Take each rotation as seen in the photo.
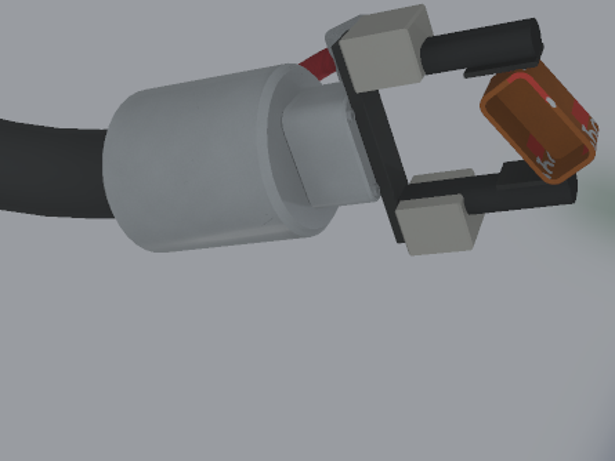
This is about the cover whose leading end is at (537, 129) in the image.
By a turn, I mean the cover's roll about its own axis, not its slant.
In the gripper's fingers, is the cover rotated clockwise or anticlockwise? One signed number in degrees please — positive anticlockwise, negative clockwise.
28
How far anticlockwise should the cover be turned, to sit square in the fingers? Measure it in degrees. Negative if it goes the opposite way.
-28
